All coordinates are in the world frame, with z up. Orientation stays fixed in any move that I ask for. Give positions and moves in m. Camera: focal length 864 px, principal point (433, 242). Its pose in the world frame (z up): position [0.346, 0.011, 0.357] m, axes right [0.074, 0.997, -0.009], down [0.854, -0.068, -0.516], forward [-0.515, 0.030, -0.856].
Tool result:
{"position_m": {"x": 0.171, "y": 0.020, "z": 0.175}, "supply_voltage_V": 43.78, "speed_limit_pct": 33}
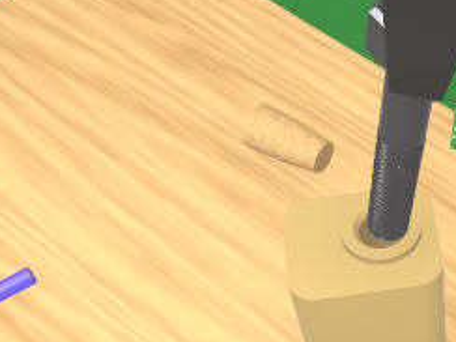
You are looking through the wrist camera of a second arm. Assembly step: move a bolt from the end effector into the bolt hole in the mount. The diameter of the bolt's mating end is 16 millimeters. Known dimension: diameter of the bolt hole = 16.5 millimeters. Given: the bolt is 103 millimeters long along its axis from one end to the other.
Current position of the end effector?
{"x": 0.171, "y": 0.020, "z": 0.175}

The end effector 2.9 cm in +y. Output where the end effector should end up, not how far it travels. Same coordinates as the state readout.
{"x": 0.171, "y": 0.049, "z": 0.175}
